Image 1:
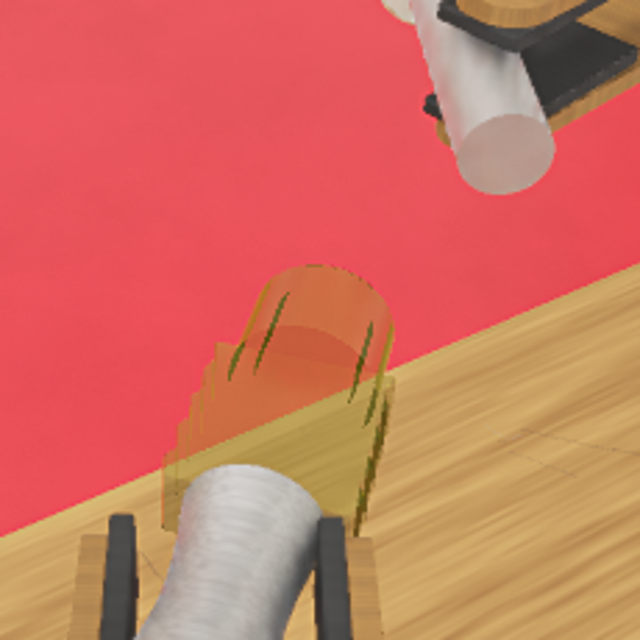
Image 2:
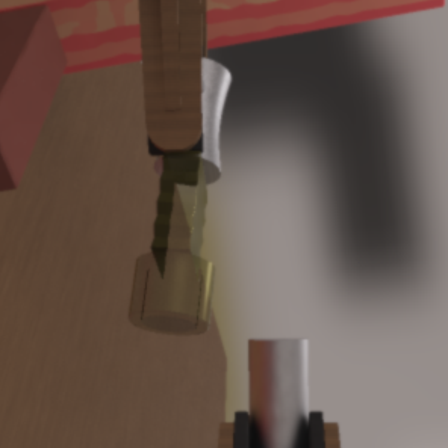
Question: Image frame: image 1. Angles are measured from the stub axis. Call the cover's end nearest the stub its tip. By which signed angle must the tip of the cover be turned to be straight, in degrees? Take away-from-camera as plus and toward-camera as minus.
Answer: -10°
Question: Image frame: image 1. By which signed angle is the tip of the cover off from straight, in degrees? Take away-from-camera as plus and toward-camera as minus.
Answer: +10°
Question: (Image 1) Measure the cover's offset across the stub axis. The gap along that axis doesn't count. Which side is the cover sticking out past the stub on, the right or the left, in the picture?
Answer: left
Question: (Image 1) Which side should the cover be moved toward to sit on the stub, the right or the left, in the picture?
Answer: right
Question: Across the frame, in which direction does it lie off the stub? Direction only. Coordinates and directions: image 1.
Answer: left
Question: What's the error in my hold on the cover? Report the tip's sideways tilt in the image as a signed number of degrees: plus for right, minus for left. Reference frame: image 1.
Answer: 15°
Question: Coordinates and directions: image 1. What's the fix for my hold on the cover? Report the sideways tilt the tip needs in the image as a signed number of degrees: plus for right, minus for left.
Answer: -15°
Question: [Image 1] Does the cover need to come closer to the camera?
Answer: Yes.
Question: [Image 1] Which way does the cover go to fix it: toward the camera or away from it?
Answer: Toward the camera, 15.3 mm.
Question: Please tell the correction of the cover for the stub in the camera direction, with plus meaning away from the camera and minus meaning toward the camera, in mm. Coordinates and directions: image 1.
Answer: -15.3 mm
